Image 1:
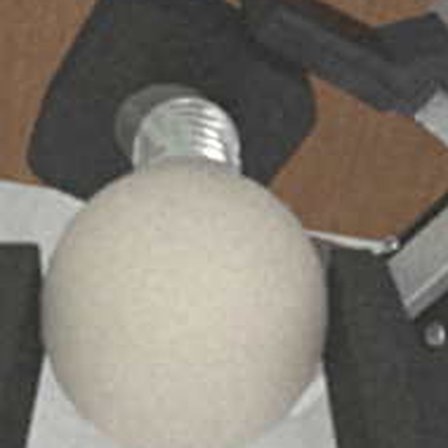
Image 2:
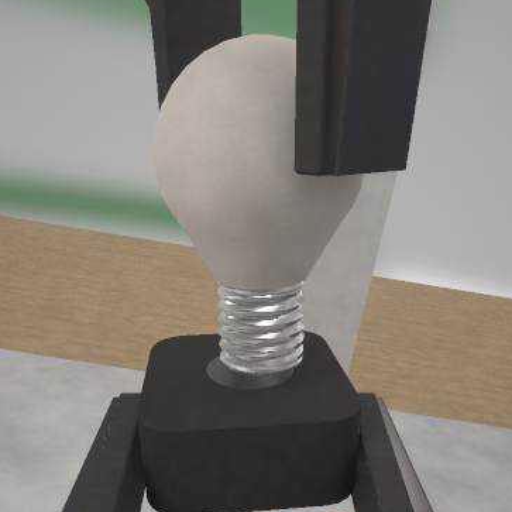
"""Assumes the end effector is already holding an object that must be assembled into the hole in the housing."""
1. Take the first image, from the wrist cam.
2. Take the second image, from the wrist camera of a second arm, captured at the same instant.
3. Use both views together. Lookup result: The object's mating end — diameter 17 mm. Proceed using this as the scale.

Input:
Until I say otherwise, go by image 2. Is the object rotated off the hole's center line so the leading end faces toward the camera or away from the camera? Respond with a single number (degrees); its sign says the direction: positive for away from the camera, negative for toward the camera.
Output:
0
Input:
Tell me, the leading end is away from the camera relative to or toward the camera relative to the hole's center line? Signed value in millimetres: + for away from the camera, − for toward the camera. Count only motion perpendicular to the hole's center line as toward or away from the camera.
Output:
-2
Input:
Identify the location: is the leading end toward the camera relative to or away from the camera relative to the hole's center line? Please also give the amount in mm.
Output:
Toward, 2 mm
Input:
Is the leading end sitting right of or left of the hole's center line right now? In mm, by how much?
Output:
Right, 2 mm
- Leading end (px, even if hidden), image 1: (187, 138)
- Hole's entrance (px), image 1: (168, 130)
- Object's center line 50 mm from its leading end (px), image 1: (183, 380)
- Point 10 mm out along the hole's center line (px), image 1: (166, 164)
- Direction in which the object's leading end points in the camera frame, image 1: [0.01, -0.53, 0.85]
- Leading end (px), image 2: (261, 357)
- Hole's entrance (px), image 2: (250, 367)
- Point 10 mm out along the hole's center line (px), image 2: (249, 322)
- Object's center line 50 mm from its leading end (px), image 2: (259, 80)
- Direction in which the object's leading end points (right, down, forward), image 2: [0.02, 0.93, 0.37]
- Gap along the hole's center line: 3 mm
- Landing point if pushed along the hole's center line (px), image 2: (261, 372)
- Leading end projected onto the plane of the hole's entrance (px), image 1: (187, 127)
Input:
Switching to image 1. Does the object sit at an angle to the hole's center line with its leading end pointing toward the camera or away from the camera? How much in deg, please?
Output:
0°
